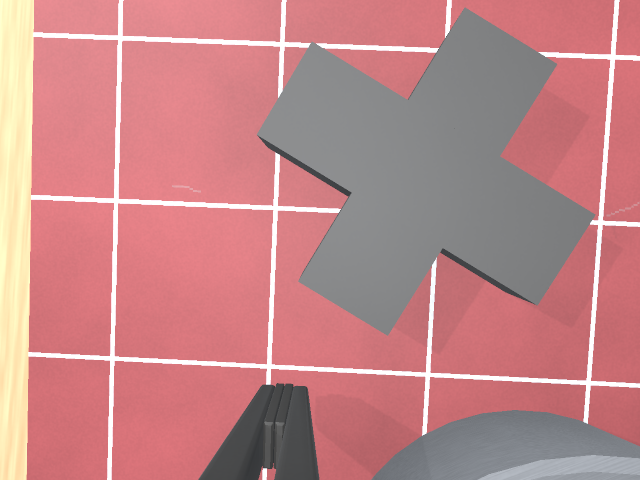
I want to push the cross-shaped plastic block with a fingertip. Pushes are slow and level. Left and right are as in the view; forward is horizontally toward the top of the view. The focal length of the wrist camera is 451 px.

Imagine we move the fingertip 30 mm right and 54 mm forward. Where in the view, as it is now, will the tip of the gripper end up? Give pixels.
(403, 194)

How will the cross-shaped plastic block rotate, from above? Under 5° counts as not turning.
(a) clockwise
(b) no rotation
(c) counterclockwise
b

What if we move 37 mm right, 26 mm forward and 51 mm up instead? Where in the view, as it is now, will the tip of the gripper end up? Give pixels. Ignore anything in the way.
(505, 369)

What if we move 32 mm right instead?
(408, 402)

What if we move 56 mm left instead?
(72, 399)

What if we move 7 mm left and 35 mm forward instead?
(256, 268)
